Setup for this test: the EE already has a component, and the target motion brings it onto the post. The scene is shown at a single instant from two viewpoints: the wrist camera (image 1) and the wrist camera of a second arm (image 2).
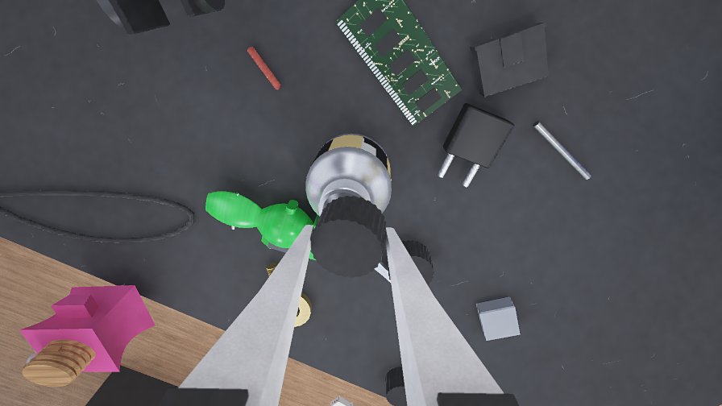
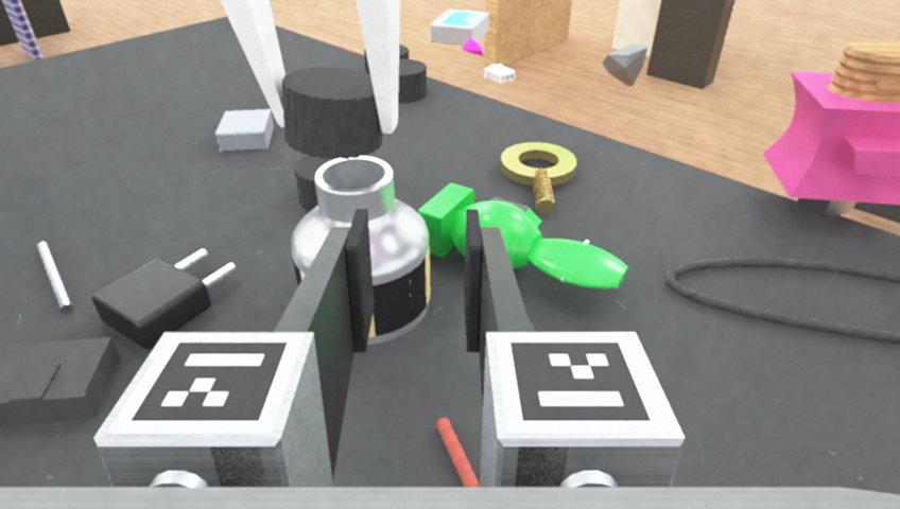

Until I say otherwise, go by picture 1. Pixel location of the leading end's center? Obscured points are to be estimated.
[353, 224]
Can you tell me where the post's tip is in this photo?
[343, 211]
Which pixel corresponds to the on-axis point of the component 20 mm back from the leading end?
[345, 249]
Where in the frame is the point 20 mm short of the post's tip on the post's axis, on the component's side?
[339, 231]
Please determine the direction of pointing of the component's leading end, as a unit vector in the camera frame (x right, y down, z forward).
[0.15, -0.52, 0.84]
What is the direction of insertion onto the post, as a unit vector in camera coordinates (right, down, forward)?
[0.05, -0.46, 0.89]
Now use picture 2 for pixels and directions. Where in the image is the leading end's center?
[334, 138]
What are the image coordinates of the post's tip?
[353, 173]
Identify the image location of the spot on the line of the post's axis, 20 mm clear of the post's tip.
[348, 122]
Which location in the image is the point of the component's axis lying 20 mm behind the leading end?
[334, 83]
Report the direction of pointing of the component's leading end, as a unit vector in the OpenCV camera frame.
[-0.10, 0.83, 0.54]
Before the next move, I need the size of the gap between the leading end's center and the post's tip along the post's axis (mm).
13.2 mm
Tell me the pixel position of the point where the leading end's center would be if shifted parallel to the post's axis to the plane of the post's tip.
[338, 171]
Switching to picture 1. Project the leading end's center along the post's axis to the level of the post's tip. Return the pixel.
[354, 212]
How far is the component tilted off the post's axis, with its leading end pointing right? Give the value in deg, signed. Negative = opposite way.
4.4
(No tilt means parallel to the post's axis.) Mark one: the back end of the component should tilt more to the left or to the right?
right
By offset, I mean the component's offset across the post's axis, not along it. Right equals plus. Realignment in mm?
-6.1 mm
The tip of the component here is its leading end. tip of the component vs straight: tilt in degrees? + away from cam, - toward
-5.6°
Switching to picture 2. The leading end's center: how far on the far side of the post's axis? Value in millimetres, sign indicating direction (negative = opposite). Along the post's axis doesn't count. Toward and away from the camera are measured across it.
2.6
